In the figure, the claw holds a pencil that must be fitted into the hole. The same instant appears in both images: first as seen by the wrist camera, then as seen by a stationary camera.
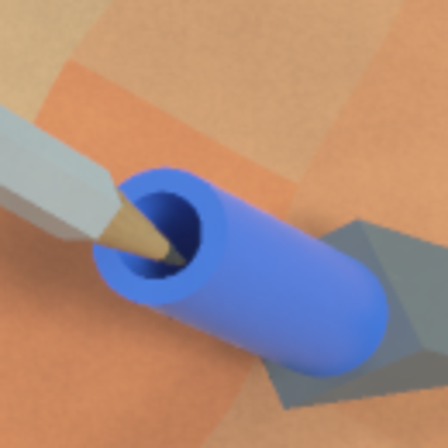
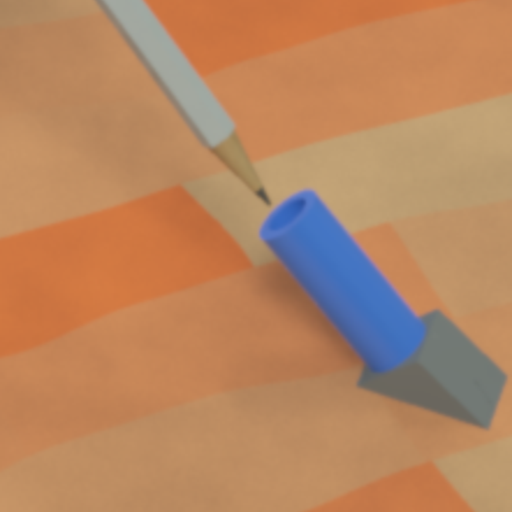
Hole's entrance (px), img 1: [158, 235]
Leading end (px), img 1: [181, 261]
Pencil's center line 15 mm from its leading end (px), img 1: [98, 213]
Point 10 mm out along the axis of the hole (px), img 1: [108, 211]
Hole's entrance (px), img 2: [287, 214]
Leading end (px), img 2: [270, 205]
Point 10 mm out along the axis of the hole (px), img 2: [257, 178]
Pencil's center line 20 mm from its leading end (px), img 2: [212, 127]
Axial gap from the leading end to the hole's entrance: 6.7 mm
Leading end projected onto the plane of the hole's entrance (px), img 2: [290, 229]
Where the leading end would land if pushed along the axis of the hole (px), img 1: [213, 277]

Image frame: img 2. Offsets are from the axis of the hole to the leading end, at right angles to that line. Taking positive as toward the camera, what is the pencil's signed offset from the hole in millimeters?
+7.4 mm

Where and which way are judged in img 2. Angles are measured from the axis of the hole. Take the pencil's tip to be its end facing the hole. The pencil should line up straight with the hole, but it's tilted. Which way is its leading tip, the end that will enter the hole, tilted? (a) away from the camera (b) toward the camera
b

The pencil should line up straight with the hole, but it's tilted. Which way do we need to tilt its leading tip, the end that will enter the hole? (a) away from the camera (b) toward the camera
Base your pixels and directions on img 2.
a

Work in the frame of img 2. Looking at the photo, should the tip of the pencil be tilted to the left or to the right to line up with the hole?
To the right.

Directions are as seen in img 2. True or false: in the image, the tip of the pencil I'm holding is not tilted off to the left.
False

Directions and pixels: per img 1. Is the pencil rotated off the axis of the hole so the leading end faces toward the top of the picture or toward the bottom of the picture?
Down

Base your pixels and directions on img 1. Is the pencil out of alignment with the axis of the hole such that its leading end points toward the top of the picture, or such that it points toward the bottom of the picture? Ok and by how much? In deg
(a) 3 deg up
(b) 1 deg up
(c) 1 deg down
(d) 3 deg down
d

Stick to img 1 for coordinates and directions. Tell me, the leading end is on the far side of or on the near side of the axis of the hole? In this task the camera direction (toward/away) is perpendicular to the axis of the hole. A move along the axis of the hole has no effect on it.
Near side

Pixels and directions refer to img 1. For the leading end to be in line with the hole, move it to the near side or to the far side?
Far side

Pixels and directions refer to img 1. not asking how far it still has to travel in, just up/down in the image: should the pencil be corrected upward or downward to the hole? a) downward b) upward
b

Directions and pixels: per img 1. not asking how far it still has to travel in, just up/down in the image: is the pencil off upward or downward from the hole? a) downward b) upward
a
